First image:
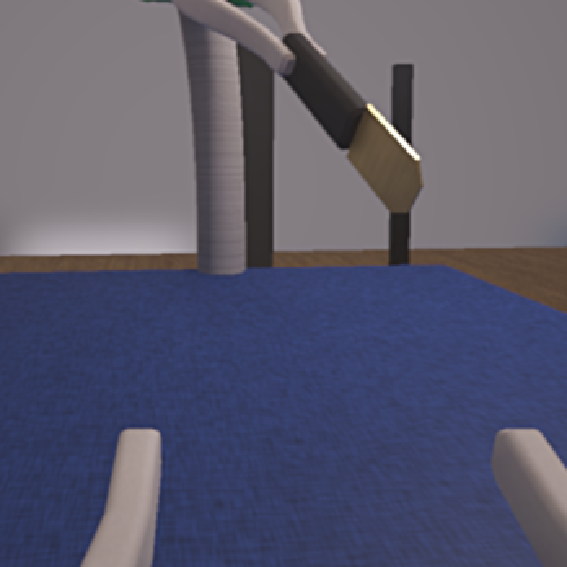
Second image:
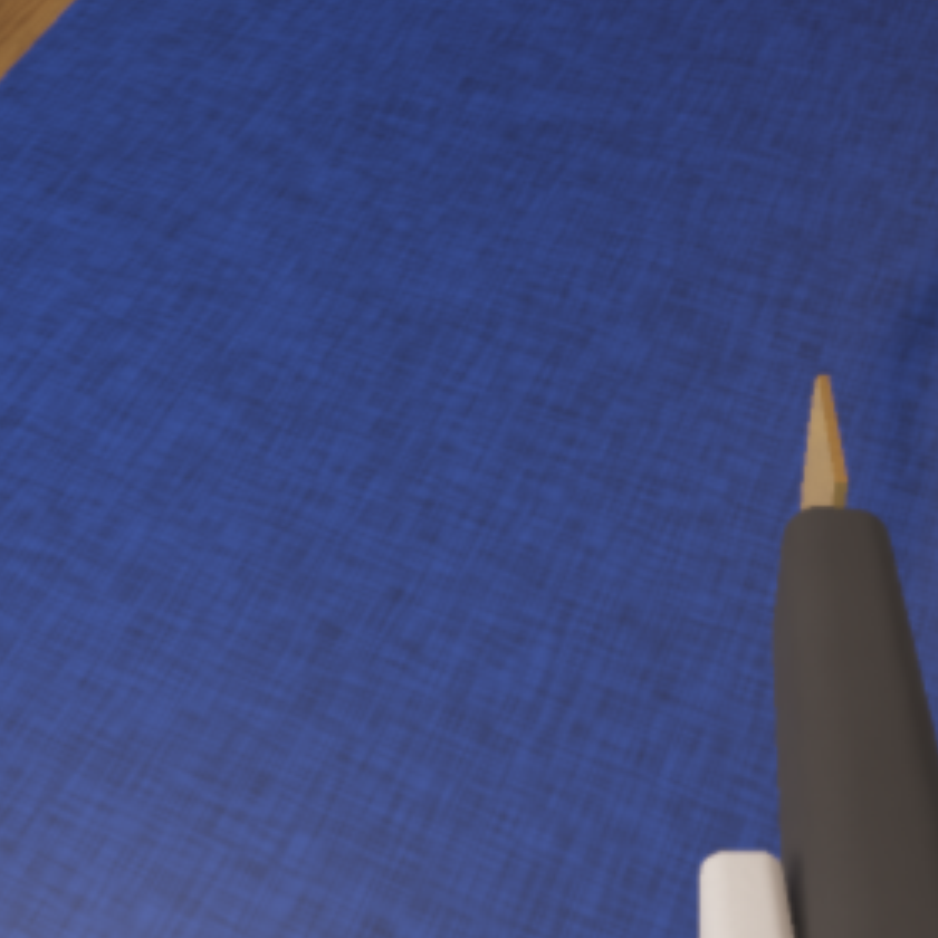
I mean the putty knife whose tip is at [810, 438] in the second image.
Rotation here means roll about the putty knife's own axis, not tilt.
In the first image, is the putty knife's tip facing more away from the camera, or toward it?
Toward
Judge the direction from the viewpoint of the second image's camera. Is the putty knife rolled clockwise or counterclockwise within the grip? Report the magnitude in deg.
Clockwise, 3°
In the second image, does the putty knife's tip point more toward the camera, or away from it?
Away
